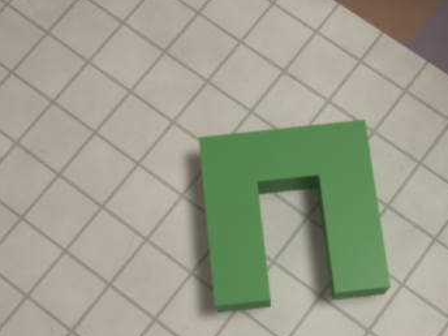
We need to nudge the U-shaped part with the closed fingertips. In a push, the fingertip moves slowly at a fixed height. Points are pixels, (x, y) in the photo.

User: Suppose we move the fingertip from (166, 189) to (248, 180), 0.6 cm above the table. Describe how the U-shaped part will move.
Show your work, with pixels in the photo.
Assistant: In the photo, it goes mostly right.
The center of mass is at (290, 207).
The push's line passes above the center of mass.
Pushing right, above the center of mass, turns it clockwise.
Answer: It slides, and turns clockwise by about 20° (seen from above).
